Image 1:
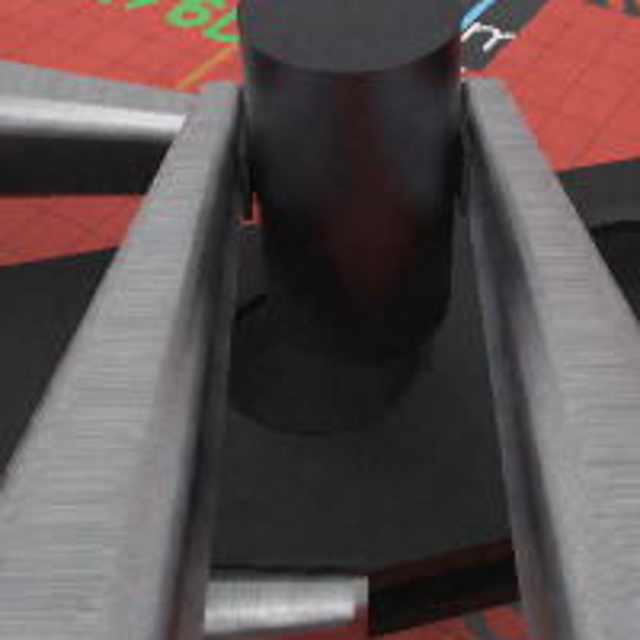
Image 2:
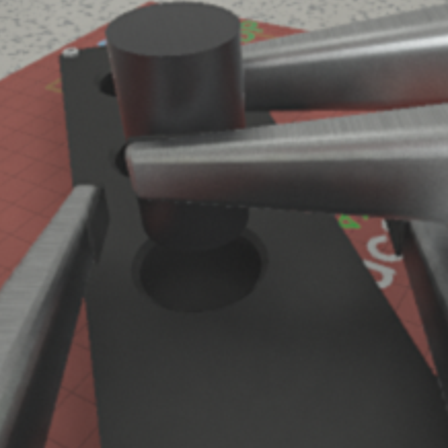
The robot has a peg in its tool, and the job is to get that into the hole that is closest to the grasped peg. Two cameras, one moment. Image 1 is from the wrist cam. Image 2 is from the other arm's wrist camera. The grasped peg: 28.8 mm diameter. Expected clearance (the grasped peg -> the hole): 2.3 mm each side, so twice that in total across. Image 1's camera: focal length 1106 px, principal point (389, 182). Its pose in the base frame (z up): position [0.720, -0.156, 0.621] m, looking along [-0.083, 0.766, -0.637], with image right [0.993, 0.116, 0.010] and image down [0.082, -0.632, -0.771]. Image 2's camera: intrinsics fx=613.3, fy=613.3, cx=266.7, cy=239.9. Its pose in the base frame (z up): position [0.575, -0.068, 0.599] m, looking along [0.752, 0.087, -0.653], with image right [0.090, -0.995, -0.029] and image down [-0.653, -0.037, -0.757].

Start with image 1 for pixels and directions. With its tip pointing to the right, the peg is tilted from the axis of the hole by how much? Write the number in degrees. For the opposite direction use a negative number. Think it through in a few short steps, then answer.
Tip at (358, 293)
50 mm back along its center line: (350, 21)
If it were straight, that would be at (356, 18)
The difference has a component of 5.9 px to the left
At about 7.81 px/mm, that's 5.9 / 7.81 = 0.8 mm
Its top leans asin(0.8 / 50) = 1° that way, so its tip points to the right
So: 1
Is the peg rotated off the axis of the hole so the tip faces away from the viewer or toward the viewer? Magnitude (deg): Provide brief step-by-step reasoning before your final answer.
If it were straight, the peg would be seen about 45° from end-on
It's seen about 44° from end-on
Its top leans 45 - 44 = 1° toward the viewer, so its tip points away from the viewer
So: Away, 1°
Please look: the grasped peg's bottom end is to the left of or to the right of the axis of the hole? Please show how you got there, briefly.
Tip at (358, 293), hole at (318, 341)
Gap along the axis ≈ 10.6 mm
Pushed straight in, it lands at (359, 339)
Its miss has a component of 40.6 px to the right
Scale that way ≈ 6.14 px/mm
Offset = 40.6 / 6.14 = 6.6 mm
So: Right
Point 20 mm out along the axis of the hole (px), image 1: (314, 251)
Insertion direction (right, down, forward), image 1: [-0.01, 0.77, 0.64]
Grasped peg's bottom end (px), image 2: (195, 215)
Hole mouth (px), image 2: (200, 261)
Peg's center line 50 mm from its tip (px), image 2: (174, 35)
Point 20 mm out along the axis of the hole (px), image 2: (192, 202)
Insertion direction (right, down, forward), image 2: [0.03, 0.76, 0.65]
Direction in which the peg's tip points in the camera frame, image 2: [0.01, 0.75, 0.66]
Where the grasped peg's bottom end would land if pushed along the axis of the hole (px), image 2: (199, 245)
